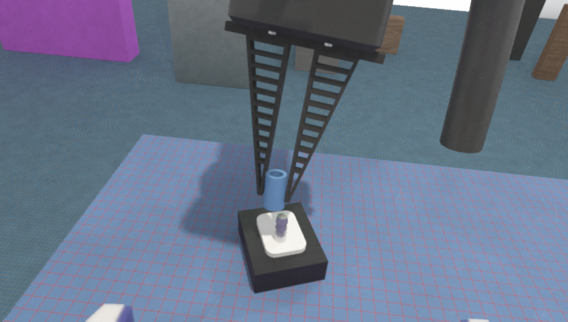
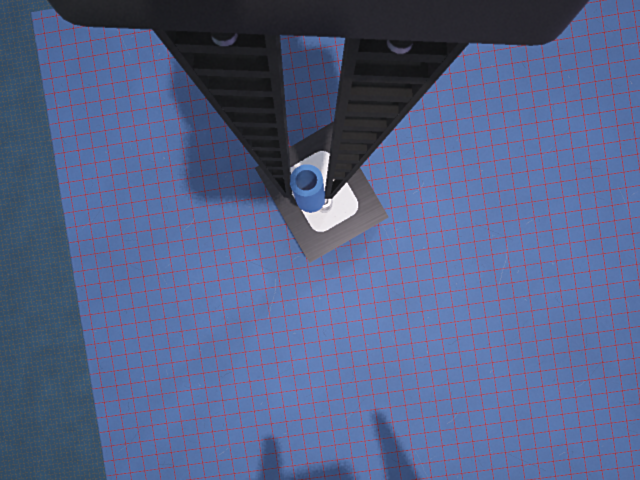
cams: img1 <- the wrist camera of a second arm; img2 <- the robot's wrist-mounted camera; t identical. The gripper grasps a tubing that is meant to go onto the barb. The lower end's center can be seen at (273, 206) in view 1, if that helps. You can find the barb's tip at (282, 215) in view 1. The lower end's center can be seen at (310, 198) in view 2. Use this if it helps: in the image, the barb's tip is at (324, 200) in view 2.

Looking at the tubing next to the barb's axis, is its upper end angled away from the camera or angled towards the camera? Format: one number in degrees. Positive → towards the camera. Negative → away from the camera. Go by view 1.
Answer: -12
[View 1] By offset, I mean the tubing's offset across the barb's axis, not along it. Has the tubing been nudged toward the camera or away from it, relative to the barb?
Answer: Away from it
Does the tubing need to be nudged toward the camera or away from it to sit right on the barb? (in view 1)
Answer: Toward it
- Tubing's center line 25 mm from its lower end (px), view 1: (276, 175)
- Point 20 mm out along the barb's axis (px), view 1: (284, 195)
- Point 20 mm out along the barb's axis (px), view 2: (324, 195)
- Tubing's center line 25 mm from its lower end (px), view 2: (306, 181)
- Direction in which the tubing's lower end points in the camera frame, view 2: [0.07, 0.18, 0.98]
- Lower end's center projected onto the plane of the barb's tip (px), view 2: (311, 200)
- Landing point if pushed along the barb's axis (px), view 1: (273, 213)
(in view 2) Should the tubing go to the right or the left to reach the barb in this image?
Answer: The right
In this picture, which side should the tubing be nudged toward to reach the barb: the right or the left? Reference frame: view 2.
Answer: It should be nudged toward the right.
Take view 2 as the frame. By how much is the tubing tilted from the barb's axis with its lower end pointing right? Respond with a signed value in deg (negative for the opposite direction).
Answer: 2
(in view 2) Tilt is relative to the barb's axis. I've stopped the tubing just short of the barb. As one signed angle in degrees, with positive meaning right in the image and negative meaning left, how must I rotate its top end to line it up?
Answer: 2°
